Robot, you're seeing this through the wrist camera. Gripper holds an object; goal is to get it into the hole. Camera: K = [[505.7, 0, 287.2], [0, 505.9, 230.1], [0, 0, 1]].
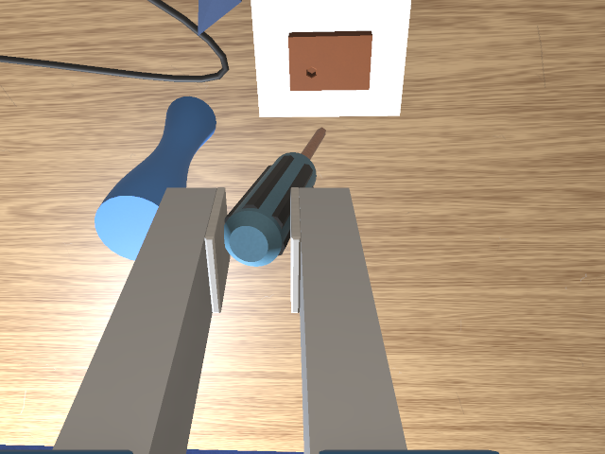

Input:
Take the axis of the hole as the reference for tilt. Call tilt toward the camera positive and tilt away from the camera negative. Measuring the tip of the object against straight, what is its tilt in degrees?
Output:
-11°
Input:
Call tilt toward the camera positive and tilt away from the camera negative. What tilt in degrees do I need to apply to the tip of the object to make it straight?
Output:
+11°
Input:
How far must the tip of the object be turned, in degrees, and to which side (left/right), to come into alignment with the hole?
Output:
9 degrees, left
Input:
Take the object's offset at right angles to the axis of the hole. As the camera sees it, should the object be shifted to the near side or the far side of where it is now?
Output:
the near side
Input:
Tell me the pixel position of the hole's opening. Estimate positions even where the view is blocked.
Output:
(311, 72)
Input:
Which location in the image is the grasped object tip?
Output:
(321, 131)
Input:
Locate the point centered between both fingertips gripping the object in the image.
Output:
(259, 222)
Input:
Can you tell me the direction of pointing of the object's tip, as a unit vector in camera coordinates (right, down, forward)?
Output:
[0.22, -0.41, 0.88]
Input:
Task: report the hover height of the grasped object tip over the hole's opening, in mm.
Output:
35.2
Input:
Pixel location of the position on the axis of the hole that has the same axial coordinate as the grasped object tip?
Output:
(309, 98)
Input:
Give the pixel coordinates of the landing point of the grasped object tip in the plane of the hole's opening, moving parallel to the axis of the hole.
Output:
(322, 103)
